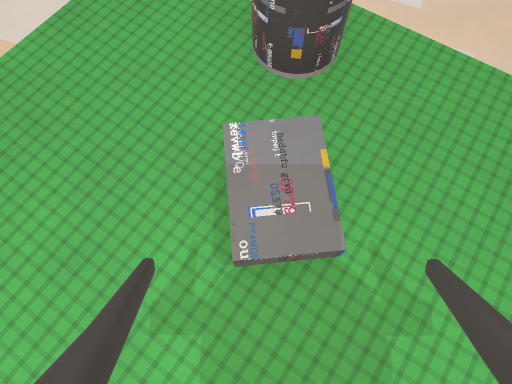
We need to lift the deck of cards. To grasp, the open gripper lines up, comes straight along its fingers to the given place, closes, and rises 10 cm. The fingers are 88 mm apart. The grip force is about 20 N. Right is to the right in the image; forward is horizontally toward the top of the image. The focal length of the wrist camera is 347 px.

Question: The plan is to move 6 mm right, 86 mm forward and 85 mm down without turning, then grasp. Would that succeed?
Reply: Yes

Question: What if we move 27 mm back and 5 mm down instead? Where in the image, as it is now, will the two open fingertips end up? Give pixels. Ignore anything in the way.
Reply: (148, 356) and (435, 358)

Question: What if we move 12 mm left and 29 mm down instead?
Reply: (145, 278) and (364, 279)

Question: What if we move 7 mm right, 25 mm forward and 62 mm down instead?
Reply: (205, 238) and (376, 238)

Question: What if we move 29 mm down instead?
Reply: (174, 278) and (393, 279)

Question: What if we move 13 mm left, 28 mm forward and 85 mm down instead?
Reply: (177, 244) and (328, 244)

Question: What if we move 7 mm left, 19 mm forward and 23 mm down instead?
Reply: (158, 228) and (374, 228)

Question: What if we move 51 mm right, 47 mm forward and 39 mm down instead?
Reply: (294, 180) and (478, 181)
